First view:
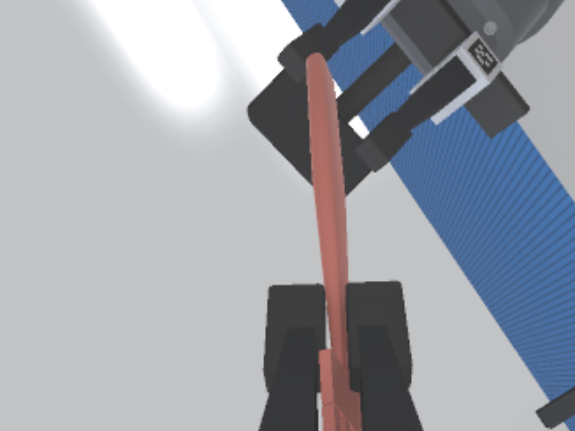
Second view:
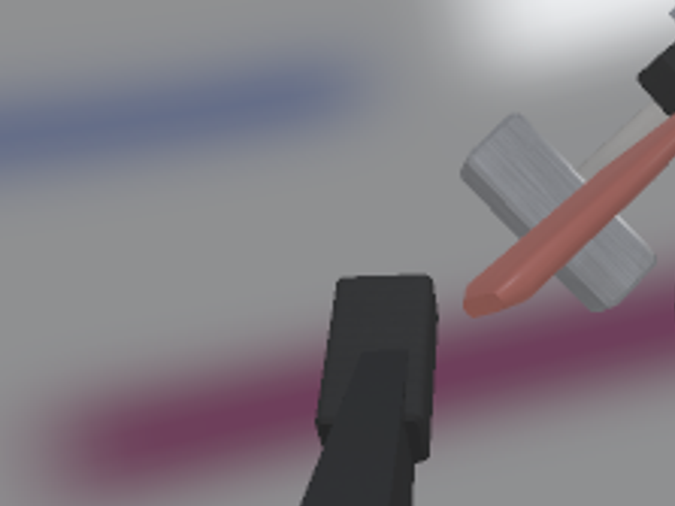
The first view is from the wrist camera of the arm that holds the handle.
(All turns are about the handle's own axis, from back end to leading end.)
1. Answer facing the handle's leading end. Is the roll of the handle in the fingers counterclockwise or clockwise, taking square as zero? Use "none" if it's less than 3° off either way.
clockwise
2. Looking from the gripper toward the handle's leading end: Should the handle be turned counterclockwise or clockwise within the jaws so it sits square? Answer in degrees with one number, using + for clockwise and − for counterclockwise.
19
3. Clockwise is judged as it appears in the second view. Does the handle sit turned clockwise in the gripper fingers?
yes
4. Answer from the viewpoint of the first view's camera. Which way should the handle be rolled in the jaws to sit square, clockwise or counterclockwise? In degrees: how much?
19° clockwise
